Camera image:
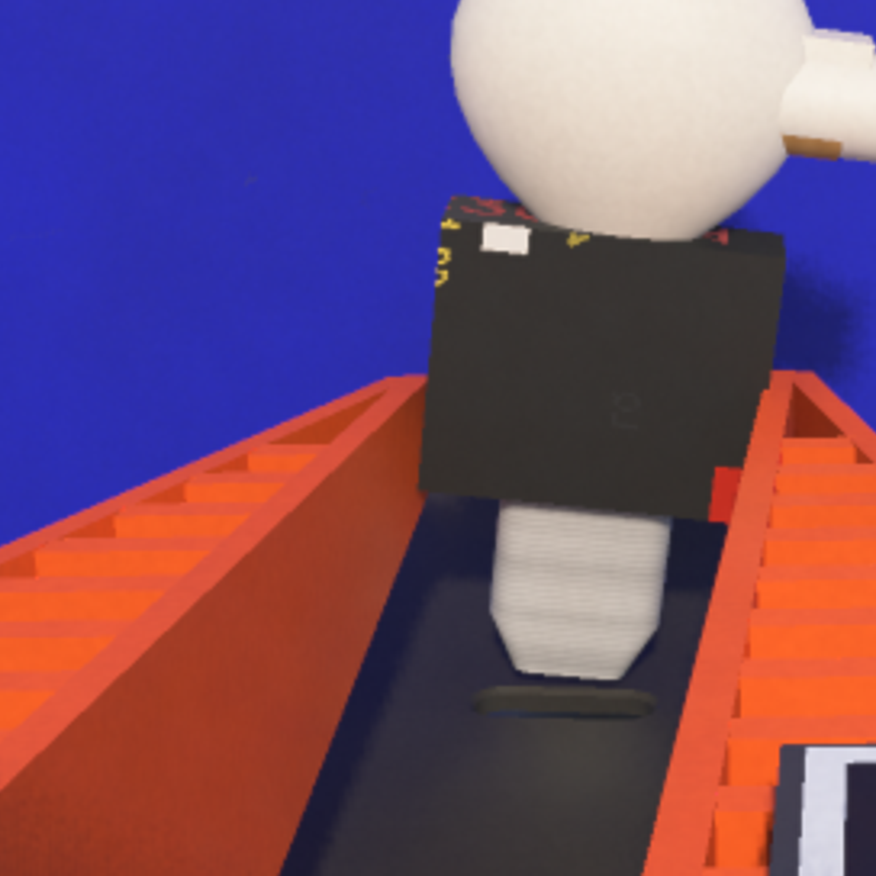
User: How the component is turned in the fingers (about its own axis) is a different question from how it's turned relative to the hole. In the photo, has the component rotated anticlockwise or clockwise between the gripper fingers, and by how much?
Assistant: It has rotated 4° anticlockwise between the fingers.

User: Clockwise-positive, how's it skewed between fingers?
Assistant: -4°

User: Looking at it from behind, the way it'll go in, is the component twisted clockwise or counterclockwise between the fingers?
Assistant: counterclockwise

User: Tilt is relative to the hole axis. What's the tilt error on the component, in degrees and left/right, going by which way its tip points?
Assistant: 6° left

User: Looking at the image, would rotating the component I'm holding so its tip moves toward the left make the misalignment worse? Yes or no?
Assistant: Yes

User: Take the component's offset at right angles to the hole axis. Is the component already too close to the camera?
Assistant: No

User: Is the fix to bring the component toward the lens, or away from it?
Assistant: Toward the lens, 3.0 mm.

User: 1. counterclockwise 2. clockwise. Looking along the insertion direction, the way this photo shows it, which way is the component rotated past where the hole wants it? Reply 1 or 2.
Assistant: 1

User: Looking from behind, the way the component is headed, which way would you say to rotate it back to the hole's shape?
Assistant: Clockwise.
